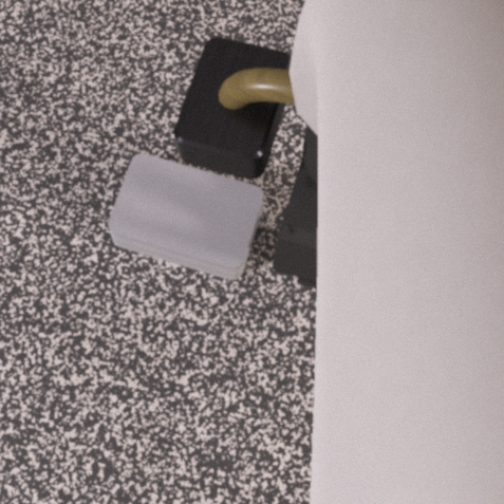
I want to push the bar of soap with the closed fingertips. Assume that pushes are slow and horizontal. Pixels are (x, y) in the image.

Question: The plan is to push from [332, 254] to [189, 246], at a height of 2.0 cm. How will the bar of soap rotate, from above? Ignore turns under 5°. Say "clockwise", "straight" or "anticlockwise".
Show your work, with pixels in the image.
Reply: In the image, it goes mostly left.
The center of mass is at [186, 216]. Projected to the push's height, it's at [186, 211].
The push's line passes below the center of mass.
Pushing left, below the center of mass, turns it clockwise.
Answer: clockwise
